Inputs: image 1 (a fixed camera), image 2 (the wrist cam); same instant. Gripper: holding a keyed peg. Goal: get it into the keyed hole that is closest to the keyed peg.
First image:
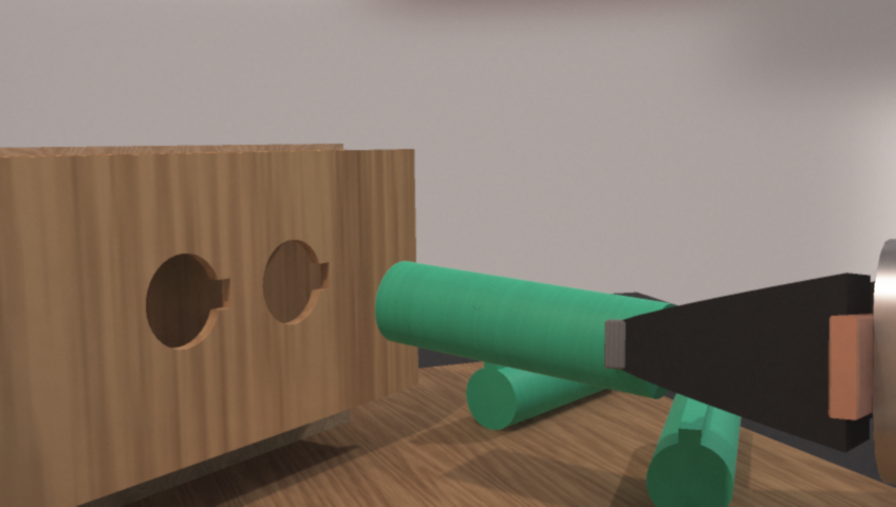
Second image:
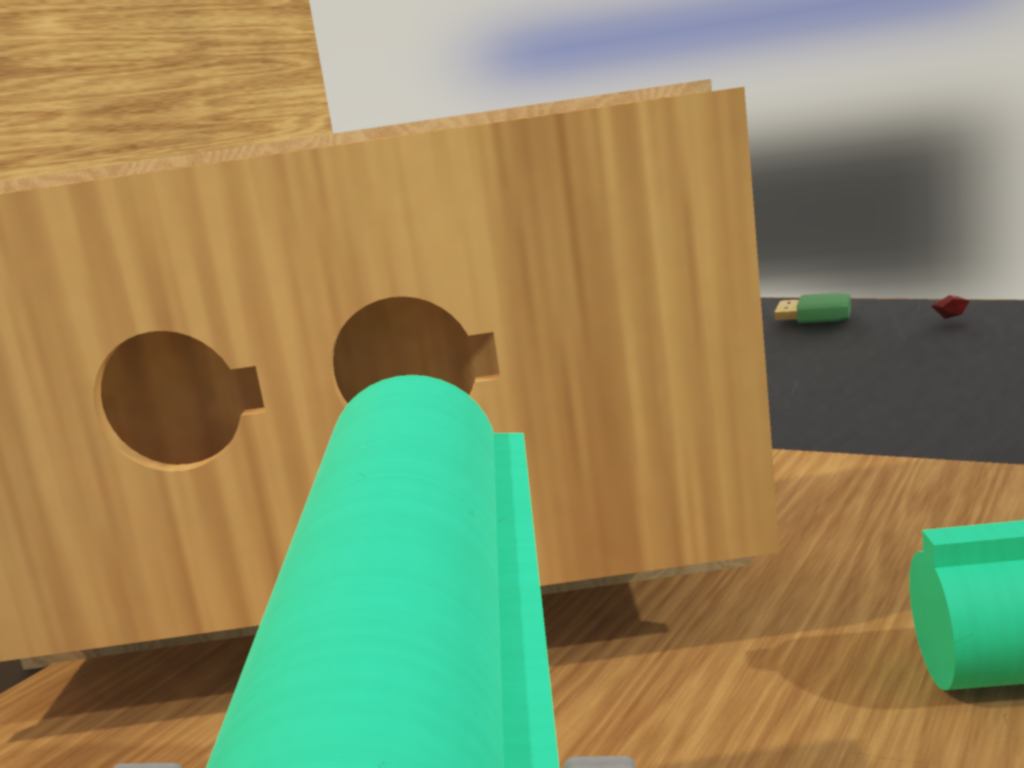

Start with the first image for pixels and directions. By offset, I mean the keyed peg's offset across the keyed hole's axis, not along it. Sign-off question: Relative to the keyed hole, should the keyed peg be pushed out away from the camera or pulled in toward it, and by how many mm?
In toward the camera, 5.4 mm
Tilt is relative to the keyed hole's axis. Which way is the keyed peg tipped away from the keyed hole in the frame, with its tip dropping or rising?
rising
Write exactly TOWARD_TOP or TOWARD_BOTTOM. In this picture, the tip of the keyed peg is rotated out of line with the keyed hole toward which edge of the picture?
TOWARD_TOP
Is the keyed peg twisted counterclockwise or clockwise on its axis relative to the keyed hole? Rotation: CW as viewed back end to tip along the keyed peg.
Clockwise
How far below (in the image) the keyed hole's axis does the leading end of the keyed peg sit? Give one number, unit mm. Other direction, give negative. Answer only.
3.4
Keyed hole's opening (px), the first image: [293, 282]
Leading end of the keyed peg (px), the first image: [400, 301]
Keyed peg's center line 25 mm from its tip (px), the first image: [460, 312]
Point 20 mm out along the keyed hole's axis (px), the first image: [335, 285]
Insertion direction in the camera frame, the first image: [-0.83, -0.05, 0.56]
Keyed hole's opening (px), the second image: [403, 368]
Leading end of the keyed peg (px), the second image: [414, 453]
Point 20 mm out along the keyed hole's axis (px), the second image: [395, 393]
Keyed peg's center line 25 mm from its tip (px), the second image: [403, 520]
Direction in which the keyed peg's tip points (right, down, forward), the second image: [-0.03, -0.33, 0.94]
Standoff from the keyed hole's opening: 45.4 mm
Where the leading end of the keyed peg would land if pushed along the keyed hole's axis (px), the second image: [428, 385]
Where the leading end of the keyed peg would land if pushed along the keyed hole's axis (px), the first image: [302, 292]
